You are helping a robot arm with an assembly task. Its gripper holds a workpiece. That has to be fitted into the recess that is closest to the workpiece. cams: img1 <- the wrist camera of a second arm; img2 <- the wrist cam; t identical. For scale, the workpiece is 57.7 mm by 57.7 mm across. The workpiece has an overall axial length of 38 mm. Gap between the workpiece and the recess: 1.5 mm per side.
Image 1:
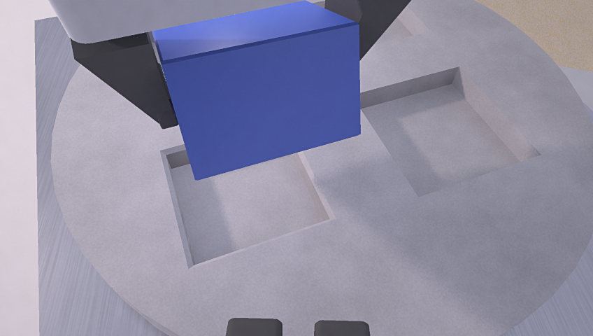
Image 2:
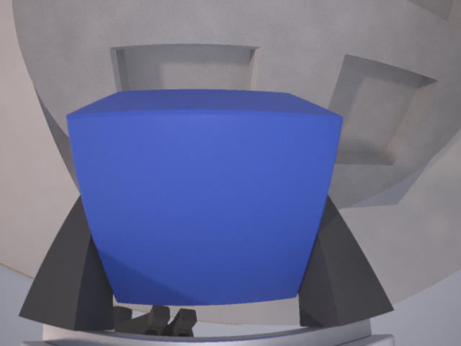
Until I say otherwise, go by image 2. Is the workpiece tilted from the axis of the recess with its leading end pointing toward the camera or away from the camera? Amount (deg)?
Away, 21°

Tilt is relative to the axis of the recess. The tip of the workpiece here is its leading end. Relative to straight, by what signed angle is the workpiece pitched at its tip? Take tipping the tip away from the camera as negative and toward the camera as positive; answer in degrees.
-21°

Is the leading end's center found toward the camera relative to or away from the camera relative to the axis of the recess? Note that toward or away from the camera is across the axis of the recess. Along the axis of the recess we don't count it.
Away
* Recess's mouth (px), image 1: [243, 182]
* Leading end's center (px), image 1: [258, 123]
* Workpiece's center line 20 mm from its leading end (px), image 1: [250, 73]
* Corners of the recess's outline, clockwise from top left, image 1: [164, 152], [282, 120], [330, 216], [192, 263]
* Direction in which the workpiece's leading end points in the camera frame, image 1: [0.10, 0.83, 0.55]
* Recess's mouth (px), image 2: [184, 108]
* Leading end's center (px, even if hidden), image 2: [203, 168]
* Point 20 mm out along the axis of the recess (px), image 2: [181, 134]
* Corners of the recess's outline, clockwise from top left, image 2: [114, 51], [256, 51], [241, 156], [133, 155]
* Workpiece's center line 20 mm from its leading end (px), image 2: [204, 196]
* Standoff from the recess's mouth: 0.0385 m
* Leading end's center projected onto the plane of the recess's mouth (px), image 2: [204, 111]
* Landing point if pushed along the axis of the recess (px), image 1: [263, 179]

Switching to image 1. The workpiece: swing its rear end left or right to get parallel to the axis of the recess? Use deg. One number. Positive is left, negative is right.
-3

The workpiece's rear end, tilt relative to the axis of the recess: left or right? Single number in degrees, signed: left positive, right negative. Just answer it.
3
